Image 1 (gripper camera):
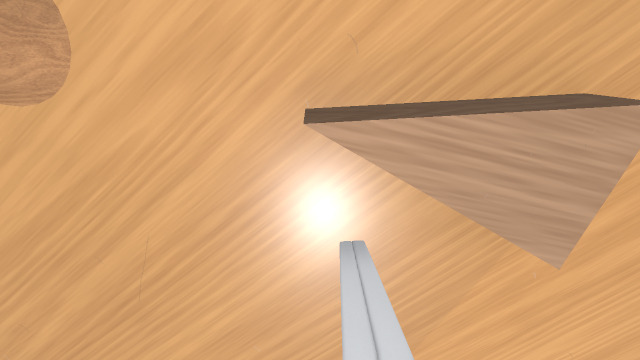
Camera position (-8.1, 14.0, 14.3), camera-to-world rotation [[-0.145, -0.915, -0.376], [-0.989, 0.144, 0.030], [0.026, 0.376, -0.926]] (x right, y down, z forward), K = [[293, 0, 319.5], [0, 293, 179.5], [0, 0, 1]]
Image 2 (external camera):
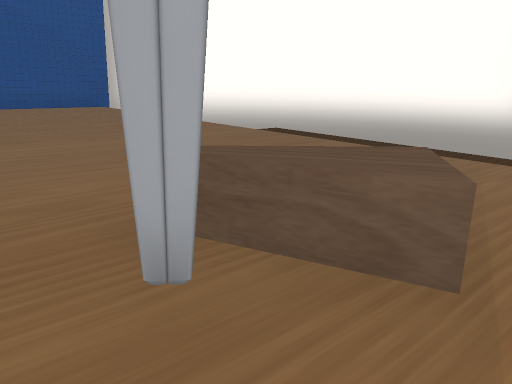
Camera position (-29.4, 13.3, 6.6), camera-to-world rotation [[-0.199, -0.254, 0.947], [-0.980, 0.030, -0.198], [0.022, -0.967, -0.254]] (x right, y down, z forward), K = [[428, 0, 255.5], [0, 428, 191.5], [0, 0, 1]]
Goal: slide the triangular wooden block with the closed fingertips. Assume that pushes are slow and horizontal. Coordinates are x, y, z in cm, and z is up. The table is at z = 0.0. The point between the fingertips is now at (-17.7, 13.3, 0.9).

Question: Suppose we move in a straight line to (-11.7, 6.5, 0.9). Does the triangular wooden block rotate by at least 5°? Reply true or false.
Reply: true
